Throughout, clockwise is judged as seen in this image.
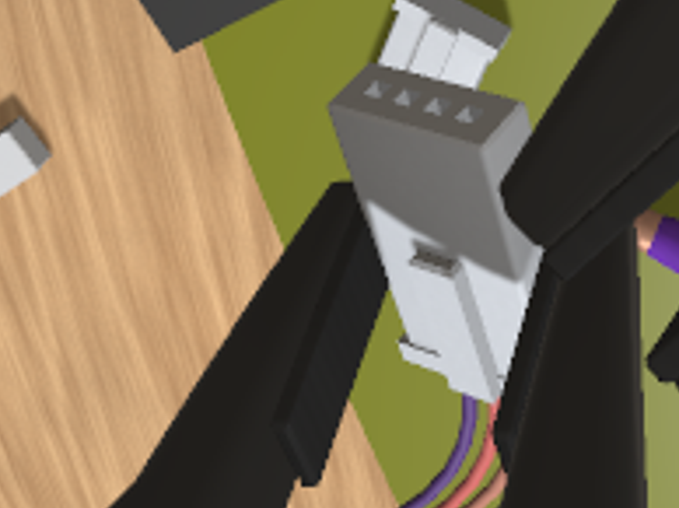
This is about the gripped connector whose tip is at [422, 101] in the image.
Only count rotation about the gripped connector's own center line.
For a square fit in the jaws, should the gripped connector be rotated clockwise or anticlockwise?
anticlockwise
